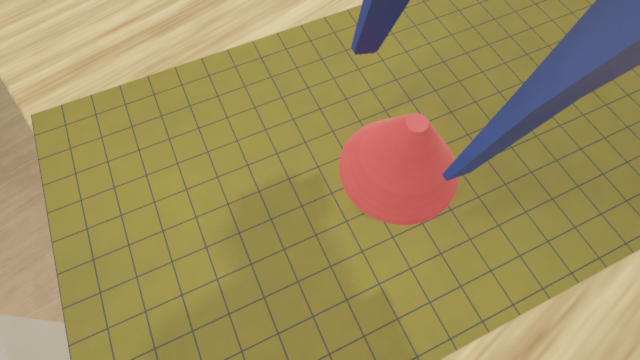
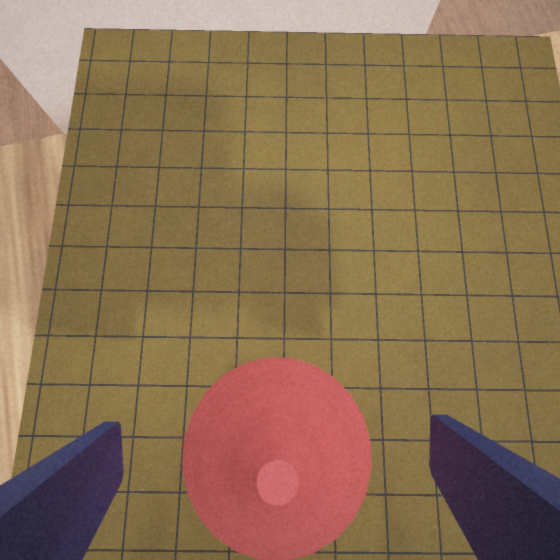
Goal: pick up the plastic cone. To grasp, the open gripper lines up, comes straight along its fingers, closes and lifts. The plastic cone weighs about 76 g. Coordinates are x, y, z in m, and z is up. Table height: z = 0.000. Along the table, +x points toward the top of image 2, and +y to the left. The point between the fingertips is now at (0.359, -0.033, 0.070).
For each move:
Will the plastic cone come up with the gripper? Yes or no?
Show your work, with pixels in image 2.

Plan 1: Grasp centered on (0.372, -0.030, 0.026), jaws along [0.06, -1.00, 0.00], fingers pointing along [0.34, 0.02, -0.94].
Open fingertips: (164, 394) and (372, 380)
Their height above the table: 0.026 m
Way in: clear.
The fingers overlap it by 0.016 m from their tips.
They meet a corner or a slope.
That's too steep for friction to hold.
Answer: No
